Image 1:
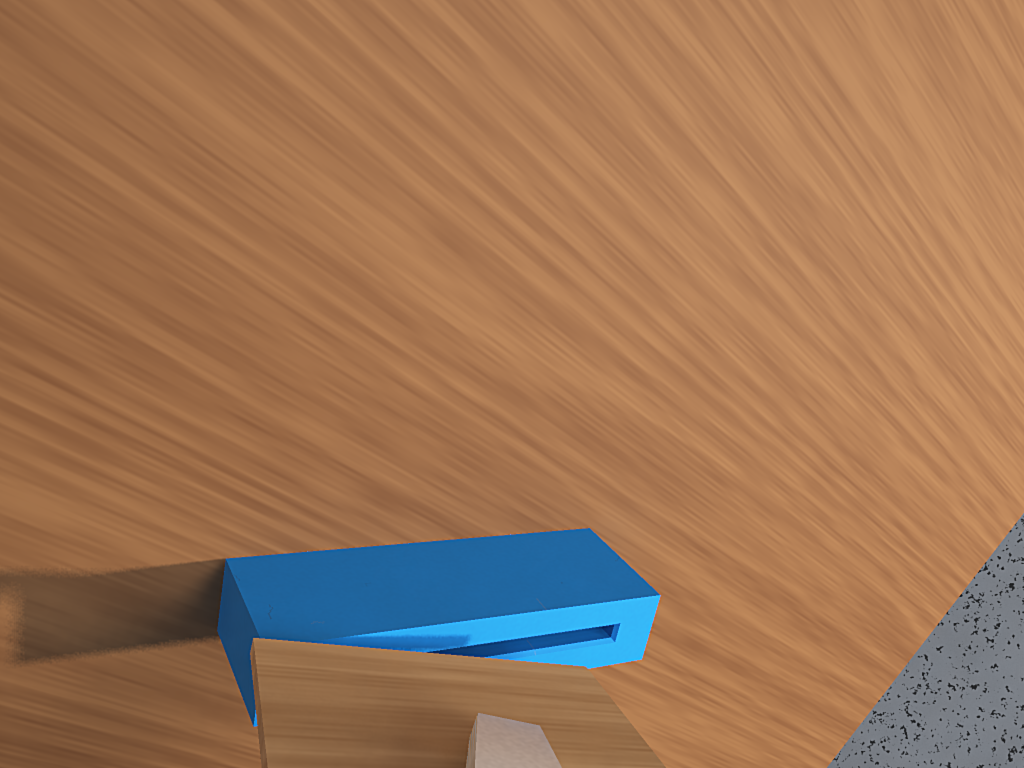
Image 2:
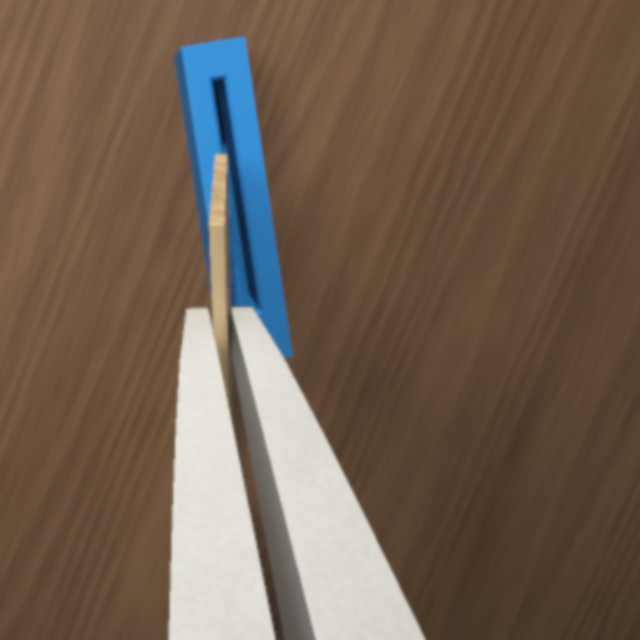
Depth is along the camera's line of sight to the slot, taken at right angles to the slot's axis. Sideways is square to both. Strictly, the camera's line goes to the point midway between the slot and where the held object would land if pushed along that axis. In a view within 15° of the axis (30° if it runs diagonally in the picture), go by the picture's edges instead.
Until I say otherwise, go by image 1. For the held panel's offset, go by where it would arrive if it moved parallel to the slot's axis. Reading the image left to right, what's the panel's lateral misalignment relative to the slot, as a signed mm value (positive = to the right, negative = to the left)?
-8.2 mm
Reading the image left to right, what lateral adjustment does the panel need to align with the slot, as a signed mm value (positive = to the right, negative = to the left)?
+8.2 mm
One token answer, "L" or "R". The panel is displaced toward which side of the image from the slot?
L
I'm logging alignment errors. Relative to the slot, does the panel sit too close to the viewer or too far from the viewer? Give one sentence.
It sits too close to the viewer.
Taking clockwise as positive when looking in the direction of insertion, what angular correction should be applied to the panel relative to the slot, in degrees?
-6°
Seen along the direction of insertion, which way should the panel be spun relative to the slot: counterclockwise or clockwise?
It should be spun counterclockwise.
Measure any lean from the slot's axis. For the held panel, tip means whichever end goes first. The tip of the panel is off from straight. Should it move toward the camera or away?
toward
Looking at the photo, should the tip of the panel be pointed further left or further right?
It should be pointed further left.
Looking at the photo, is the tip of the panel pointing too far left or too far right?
It's pointing too far right.
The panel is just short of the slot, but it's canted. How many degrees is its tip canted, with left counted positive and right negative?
-3°
